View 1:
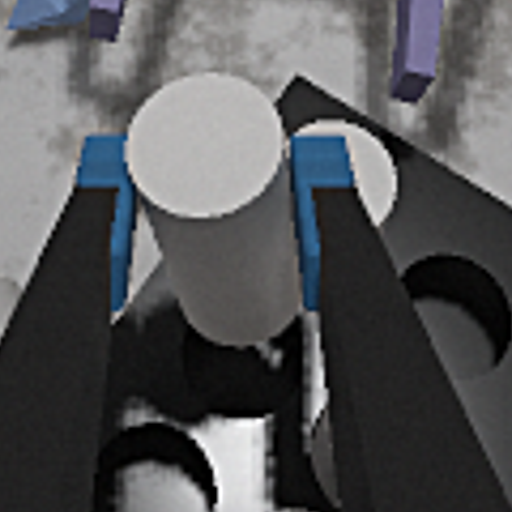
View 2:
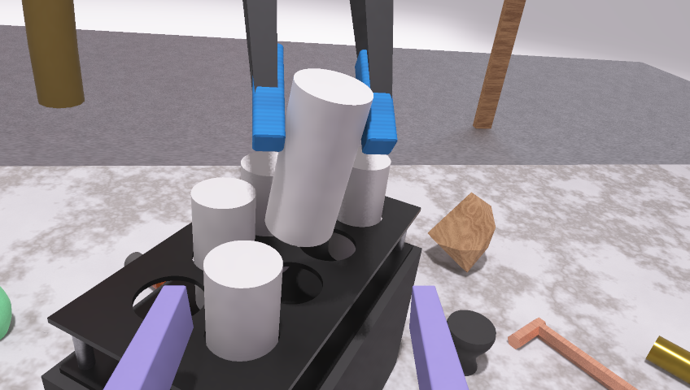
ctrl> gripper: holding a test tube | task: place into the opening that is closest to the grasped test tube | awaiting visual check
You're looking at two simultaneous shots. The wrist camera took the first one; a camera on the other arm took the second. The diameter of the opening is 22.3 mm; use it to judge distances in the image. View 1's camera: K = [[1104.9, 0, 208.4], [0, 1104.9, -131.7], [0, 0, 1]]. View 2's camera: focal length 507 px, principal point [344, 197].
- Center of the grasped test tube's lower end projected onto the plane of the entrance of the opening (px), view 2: [293, 291]
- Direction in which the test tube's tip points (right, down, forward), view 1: [0.13, 0.67, 0.73]
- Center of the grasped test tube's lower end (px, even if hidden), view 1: [241, 282]
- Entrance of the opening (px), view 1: [243, 353]
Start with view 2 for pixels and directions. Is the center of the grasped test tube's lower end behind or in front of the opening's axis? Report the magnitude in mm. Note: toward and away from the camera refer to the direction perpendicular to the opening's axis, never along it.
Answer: 5 mm in front
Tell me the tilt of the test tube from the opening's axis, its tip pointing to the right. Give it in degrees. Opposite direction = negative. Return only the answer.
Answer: -7.6
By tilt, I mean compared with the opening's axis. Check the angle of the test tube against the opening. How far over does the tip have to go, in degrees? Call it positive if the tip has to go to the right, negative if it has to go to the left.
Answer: +7.6°
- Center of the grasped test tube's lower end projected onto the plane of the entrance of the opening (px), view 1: [239, 326]
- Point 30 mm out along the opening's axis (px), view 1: [246, 304]
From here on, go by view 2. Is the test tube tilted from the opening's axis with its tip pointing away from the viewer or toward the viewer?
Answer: Away
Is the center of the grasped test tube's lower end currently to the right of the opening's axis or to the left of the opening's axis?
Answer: Right
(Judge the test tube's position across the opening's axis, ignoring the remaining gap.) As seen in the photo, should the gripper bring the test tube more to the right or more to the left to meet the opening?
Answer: It should bring it more to the left.
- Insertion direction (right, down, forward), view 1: [0.01, 0.60, 0.80]
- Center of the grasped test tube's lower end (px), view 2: [298, 226]
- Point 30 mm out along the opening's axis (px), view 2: [296, 207]
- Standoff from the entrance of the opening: 26 mm
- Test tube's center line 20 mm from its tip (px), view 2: [312, 172]
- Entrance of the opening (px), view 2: [290, 282]
